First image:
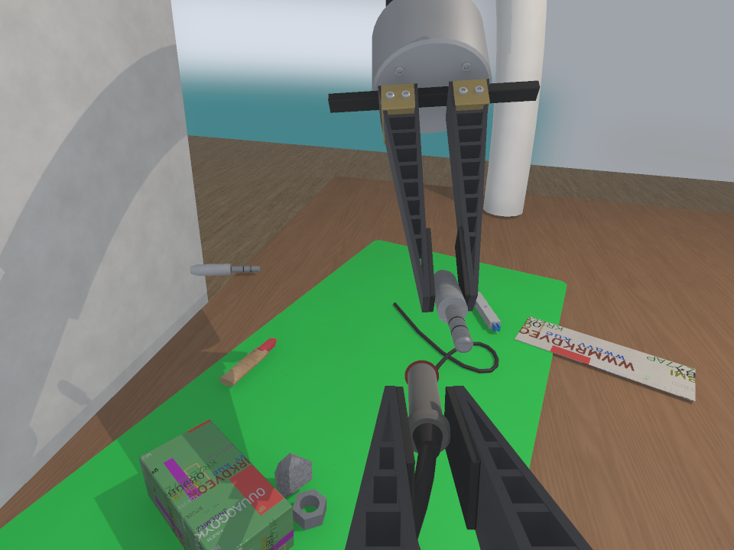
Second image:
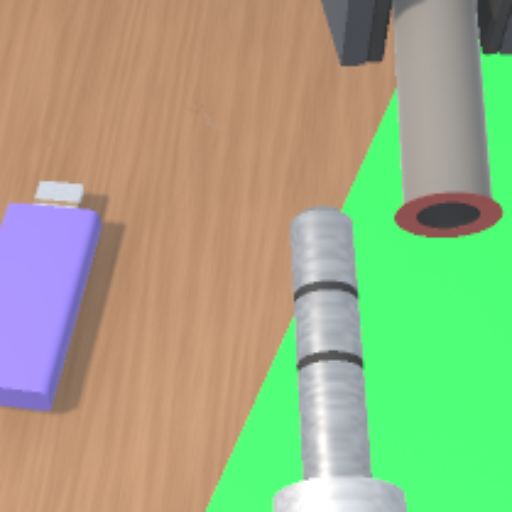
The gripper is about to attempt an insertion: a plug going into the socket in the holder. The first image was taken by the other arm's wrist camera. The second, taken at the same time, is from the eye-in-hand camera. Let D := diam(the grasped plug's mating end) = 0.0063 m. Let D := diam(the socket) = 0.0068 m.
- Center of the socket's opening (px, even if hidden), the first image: (421, 376)
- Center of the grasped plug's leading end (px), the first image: (464, 346)
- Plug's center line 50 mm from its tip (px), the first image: (446, 292)
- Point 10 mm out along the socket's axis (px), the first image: (420, 363)
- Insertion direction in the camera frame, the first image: [-0.07, 0.24, -0.97]
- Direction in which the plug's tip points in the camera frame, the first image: [-0.04, 0.33, -0.94]
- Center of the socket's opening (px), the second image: (448, 215)
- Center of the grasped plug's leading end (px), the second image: (320, 217)
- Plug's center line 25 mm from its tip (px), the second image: (335, 448)
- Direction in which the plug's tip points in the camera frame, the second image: [0.01, -0.86, 0.51]
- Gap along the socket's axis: 5 mm
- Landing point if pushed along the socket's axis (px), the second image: (319, 177)
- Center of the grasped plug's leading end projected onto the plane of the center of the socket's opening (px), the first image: (466, 351)

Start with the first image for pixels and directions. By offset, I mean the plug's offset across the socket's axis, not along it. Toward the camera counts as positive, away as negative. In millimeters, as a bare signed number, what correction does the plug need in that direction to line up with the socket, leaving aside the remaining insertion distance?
-6

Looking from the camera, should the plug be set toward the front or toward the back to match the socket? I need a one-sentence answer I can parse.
It should be set toward the back.

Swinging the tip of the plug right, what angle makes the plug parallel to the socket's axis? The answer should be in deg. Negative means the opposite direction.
-0.3

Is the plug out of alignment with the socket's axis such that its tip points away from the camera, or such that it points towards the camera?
Away

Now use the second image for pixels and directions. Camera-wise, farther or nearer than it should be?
Nearer

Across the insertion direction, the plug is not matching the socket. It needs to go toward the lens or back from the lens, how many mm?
Back from the lens, 11 mm.
